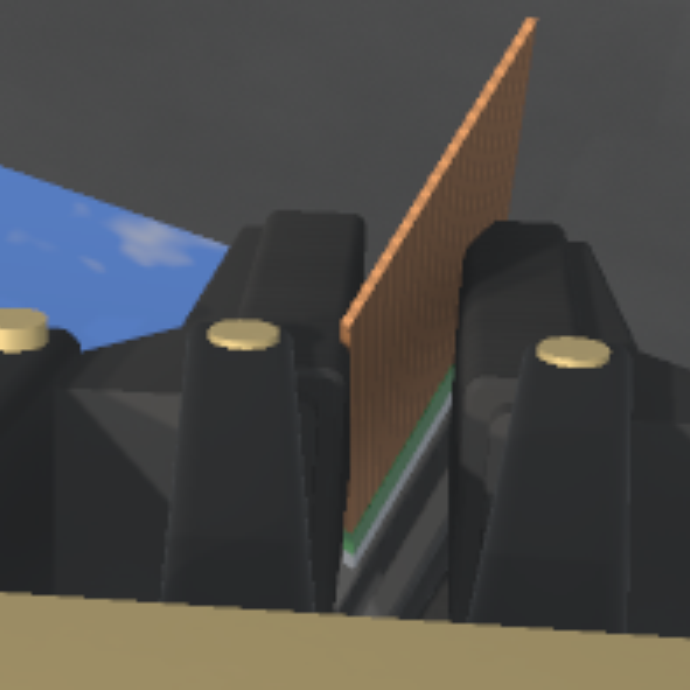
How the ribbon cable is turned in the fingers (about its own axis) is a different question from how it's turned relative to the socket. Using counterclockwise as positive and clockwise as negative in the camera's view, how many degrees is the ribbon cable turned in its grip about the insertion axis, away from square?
-25.7°
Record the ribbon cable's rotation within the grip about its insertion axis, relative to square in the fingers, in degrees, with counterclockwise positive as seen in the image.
-25.7°
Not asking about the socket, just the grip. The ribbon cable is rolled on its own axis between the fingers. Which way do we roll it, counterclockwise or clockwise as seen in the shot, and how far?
Counterclockwise, 25.7°
